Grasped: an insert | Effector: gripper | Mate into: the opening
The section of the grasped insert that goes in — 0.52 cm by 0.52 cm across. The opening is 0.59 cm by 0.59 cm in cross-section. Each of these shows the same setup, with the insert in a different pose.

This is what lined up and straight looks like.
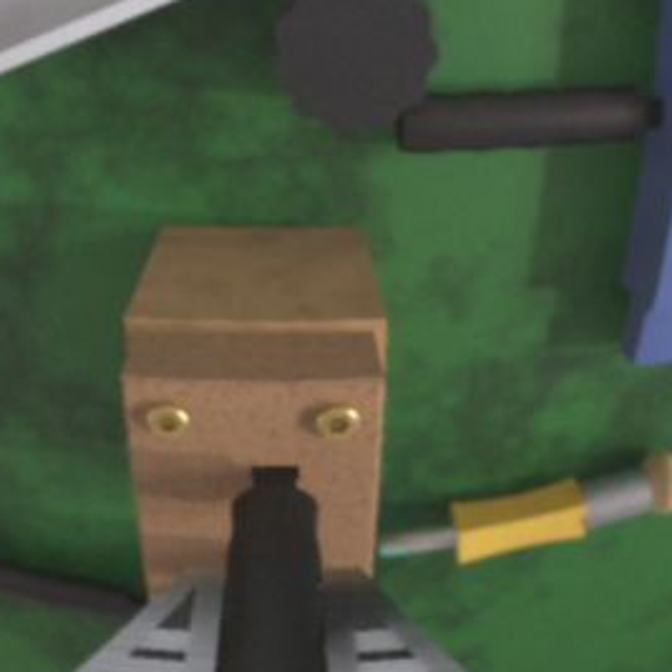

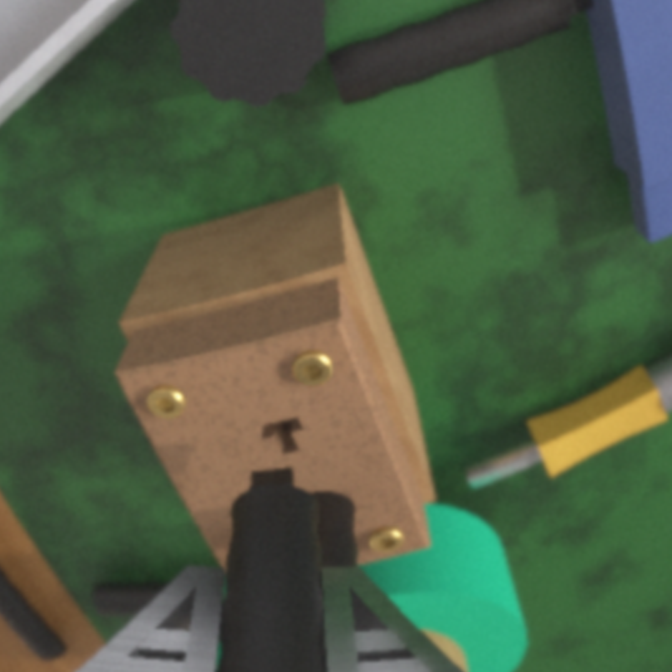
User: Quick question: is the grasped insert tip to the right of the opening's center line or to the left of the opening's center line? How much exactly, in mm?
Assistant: left, 0.7 mm
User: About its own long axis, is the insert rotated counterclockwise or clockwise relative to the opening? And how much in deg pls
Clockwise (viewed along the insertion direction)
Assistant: clockwise, 10°
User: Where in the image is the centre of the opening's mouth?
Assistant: (283, 437)

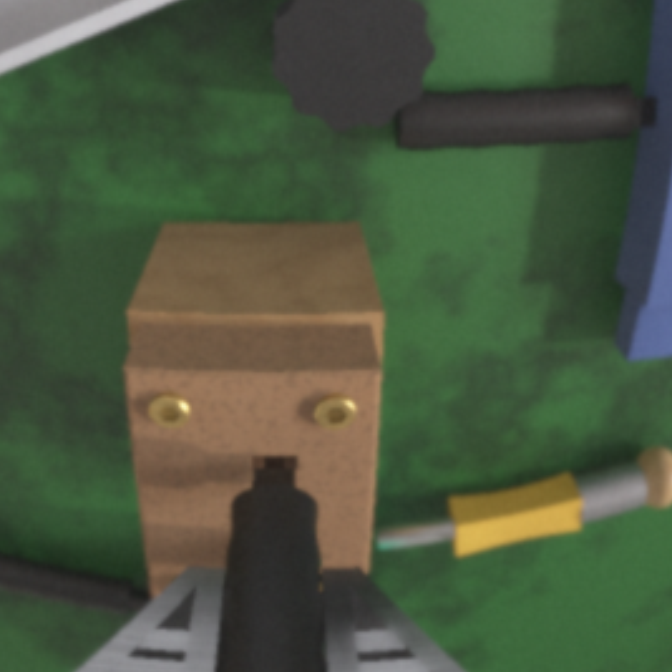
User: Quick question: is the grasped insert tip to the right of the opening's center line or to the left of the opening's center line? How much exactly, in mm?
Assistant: 0.0 mm
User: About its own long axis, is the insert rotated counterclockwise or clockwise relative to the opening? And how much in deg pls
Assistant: 0°
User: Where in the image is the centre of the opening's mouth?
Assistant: (274, 472)

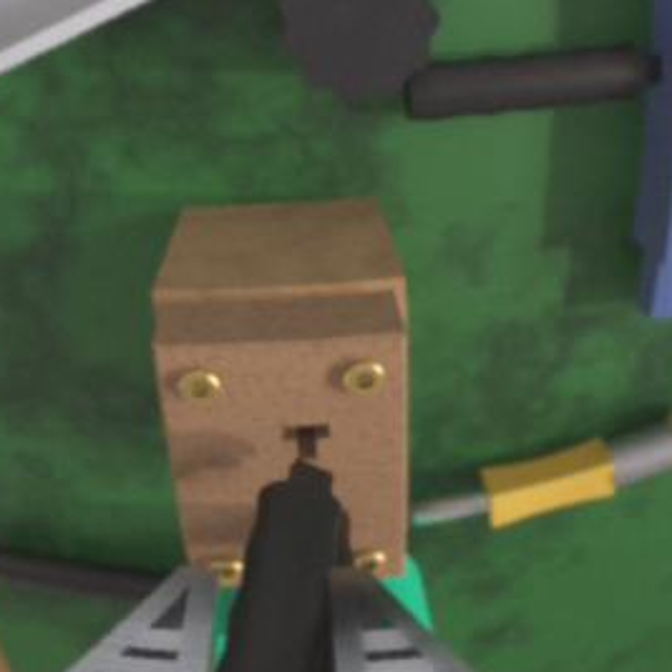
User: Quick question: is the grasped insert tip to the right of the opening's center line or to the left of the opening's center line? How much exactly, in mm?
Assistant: left, 0.4 mm
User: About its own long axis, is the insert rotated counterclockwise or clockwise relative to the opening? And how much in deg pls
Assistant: clockwise, 33°
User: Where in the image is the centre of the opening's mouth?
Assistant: (306, 442)

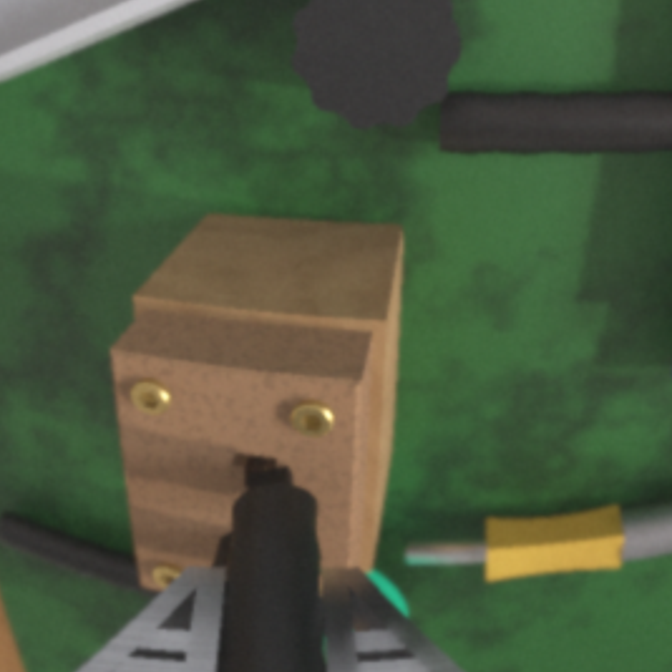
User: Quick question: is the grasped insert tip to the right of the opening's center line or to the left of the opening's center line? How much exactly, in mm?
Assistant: right, 3.0 mm
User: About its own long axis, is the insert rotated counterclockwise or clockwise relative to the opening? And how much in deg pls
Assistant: counterclockwise, 18°
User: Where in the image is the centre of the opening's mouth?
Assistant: (253, 471)

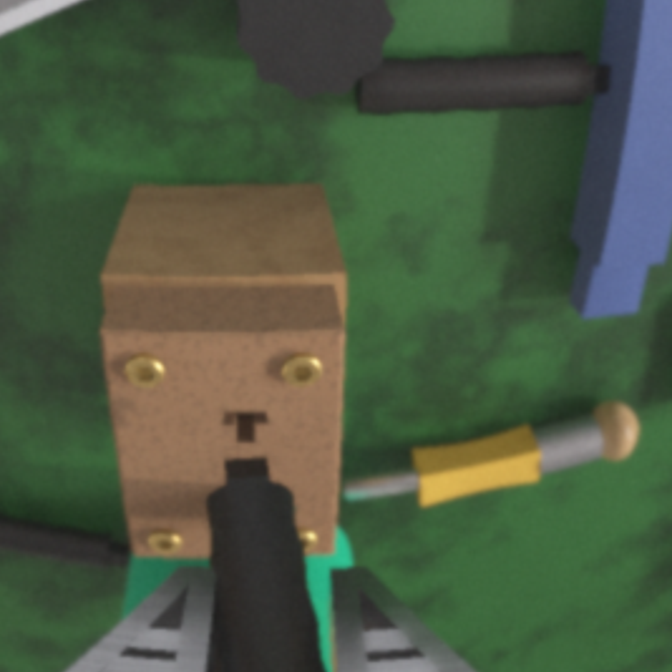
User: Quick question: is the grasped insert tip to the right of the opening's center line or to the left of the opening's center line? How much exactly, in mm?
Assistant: 0.0 mm
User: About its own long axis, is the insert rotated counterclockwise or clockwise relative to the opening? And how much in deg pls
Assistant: 0°
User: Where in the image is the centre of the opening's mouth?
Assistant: (245, 427)

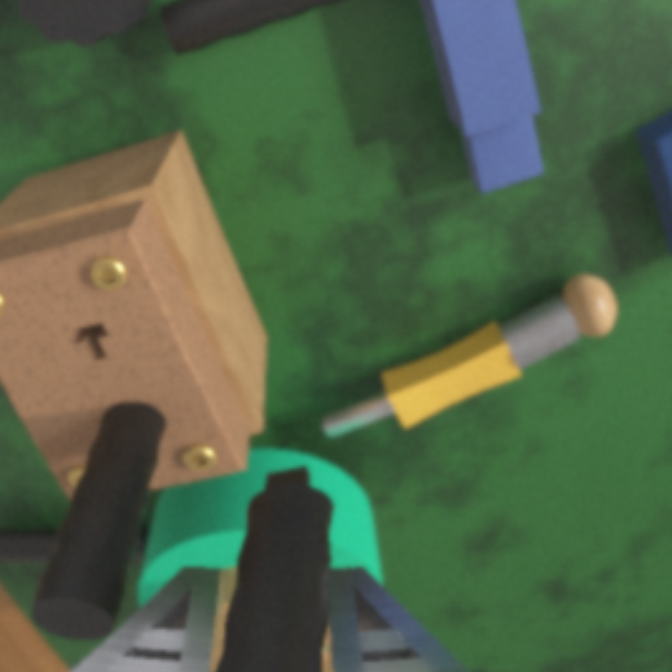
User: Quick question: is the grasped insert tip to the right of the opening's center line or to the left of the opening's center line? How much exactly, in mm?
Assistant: right, 30.3 mm
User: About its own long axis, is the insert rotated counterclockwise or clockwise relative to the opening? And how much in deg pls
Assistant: 0°
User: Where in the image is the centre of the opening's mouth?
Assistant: (92, 343)

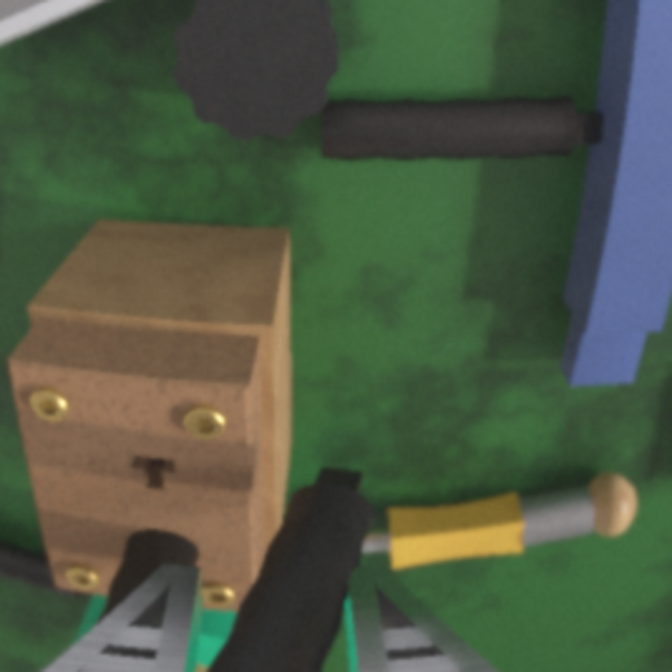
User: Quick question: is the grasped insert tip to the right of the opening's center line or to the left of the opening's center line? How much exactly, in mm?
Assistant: right, 23.6 mm
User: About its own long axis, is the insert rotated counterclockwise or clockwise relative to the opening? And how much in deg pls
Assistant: 0°
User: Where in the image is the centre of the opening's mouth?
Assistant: (153, 473)
